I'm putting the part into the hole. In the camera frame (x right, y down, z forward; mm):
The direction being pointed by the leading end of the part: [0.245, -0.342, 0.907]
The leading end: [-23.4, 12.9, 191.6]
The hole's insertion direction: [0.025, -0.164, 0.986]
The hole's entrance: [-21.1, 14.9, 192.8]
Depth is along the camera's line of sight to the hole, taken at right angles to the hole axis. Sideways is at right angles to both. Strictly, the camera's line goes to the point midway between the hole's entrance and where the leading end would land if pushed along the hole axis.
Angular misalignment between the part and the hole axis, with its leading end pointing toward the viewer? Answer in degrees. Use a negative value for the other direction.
16
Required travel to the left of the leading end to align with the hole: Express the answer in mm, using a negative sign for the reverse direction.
-3
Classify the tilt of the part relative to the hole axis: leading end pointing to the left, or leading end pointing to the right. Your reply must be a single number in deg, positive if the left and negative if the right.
-5
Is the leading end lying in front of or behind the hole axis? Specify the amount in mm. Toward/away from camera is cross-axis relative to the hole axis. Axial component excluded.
in front, 1 mm
